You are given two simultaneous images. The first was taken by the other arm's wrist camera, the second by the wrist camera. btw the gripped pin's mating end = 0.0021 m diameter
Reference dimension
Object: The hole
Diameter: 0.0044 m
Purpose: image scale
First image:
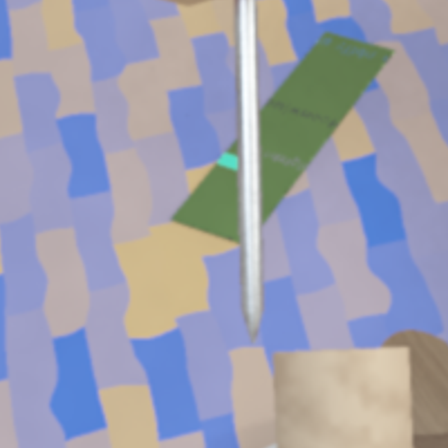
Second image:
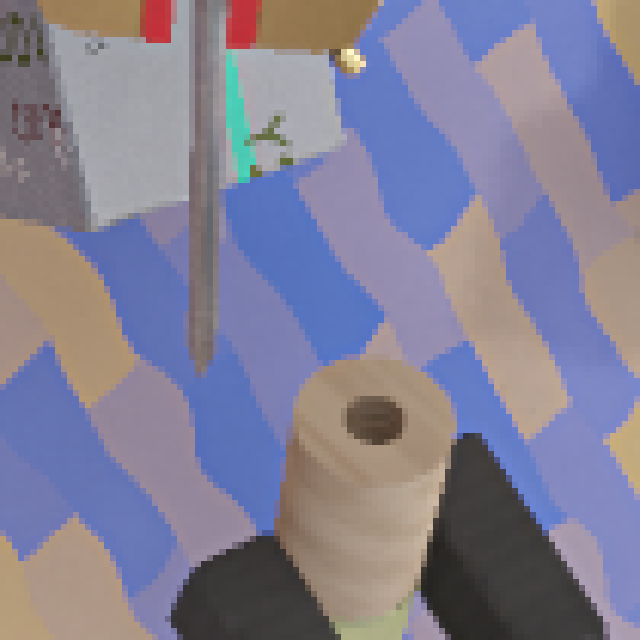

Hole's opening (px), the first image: (340,349)
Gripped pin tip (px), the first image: (253,343)
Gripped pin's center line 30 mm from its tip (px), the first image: (245,23)
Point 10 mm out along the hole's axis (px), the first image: (335,231)
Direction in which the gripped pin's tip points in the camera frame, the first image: [0.03, 1.00, -0.05]
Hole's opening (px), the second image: (374,419)
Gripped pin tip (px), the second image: (201,377)
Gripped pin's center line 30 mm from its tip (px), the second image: (210,37)
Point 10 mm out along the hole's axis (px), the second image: (393,328)
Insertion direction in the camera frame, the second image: [-0.03, 0.51, 0.86]
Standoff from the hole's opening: 0.8 mm
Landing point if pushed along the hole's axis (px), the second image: (200,384)
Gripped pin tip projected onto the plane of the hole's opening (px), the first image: (253,352)
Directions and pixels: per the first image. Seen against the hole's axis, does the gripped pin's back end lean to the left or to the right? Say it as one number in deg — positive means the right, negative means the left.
+1
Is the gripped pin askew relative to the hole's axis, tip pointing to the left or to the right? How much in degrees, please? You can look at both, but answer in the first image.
Left, 1°
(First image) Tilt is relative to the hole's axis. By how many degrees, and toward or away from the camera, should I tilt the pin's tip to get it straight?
6 degrees, away from the camera.
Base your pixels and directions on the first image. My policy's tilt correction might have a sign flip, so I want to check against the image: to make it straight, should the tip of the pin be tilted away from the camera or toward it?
The tip should be tilted away from the camera.
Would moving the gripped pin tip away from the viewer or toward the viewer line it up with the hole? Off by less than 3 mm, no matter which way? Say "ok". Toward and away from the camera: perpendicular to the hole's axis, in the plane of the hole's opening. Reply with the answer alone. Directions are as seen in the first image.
Toward
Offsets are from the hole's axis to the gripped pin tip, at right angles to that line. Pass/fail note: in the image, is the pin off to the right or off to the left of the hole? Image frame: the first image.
Off to the left
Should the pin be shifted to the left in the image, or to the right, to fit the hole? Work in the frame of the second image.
It should be shifted to the right.
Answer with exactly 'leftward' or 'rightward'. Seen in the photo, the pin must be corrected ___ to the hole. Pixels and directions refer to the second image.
rightward
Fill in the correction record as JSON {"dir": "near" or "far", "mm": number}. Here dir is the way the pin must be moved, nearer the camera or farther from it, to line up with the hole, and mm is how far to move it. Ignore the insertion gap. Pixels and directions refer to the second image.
{"dir": "near", "mm": 0.8}
